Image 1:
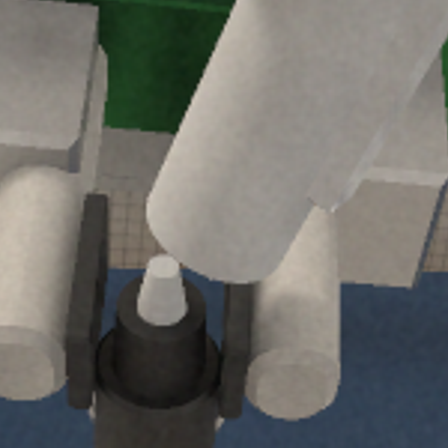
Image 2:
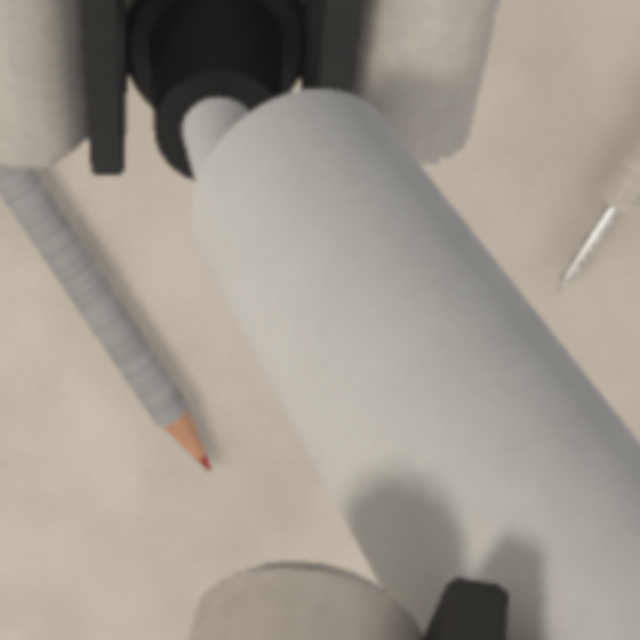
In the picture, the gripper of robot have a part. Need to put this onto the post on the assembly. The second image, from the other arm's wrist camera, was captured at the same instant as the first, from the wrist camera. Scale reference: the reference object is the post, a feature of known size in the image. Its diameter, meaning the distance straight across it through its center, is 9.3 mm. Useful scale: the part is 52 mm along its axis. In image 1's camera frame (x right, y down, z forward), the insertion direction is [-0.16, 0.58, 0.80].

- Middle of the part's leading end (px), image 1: (214, 231)
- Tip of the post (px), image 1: (163, 266)
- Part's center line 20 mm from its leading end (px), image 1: (303, 56)
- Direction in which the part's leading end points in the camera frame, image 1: [-0.43, 0.62, 0.65]
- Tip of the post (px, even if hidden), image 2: (219, 186)
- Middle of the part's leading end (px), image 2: (293, 194)
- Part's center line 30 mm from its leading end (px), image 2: (518, 537)
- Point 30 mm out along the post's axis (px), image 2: (231, 573)
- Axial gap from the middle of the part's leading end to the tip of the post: 3 mm
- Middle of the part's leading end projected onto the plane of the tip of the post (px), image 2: (291, 160)
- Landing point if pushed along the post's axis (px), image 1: (212, 254)

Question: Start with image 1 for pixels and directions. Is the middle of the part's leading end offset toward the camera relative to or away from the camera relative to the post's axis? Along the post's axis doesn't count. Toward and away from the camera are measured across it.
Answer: Away

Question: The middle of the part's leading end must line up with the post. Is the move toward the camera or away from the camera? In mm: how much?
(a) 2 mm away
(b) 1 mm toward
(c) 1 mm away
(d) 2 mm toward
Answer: d

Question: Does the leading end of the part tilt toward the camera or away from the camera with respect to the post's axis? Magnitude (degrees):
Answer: Toward, 7°

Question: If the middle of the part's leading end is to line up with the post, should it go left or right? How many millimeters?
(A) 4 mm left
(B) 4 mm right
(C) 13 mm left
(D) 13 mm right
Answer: A

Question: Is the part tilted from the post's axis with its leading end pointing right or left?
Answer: Left

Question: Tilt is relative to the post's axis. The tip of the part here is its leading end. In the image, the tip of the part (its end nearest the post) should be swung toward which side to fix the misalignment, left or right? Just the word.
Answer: right
